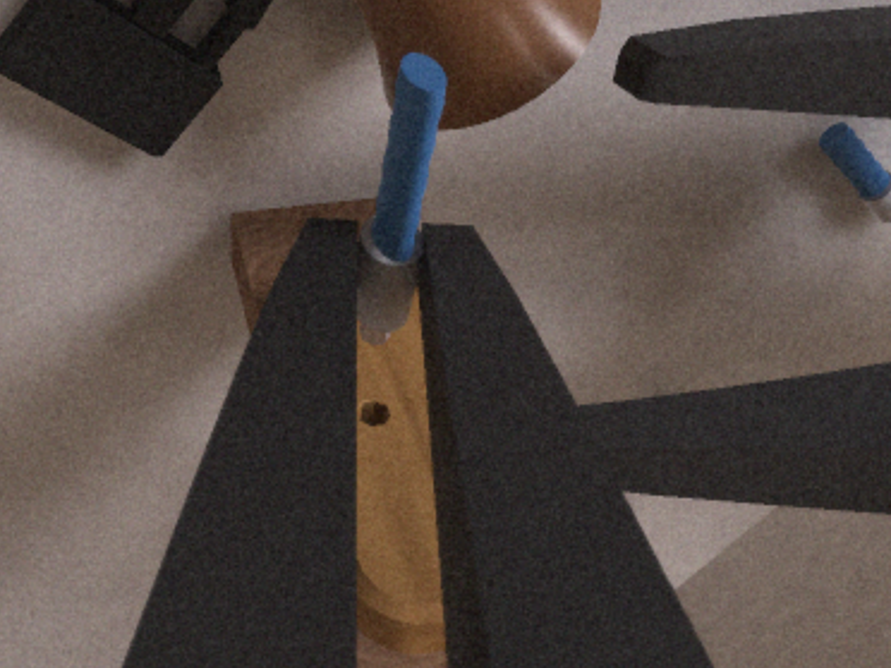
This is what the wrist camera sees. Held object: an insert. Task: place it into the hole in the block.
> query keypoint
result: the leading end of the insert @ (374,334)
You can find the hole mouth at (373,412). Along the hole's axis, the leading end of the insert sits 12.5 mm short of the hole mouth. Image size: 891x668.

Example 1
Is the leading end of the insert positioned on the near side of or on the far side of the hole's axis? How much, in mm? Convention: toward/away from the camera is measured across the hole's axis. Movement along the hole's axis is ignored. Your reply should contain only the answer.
Far side, 3.9 mm
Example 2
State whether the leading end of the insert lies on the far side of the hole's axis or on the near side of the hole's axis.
Far side
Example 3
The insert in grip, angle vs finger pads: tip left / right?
Left
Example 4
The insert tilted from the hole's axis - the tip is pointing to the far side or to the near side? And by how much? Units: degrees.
Far side, 6°
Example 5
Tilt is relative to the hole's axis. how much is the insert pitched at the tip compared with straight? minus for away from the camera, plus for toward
-6°
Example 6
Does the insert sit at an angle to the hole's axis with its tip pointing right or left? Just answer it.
Left
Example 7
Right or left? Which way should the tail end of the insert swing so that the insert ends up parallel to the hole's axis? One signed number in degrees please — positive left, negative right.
3
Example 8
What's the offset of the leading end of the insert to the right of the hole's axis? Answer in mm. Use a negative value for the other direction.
-1.3
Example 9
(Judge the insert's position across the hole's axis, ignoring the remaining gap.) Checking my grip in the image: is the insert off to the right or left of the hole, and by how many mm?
Left, 1.3 mm
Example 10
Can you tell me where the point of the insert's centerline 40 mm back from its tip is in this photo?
(413,125)
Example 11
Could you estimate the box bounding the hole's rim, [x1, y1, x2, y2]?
[357, 400, 388, 425]
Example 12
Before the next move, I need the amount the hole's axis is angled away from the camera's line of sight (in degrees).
42°
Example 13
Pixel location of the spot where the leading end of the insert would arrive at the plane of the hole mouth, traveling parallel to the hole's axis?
(367,392)
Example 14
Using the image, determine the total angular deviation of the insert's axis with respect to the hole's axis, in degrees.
7°
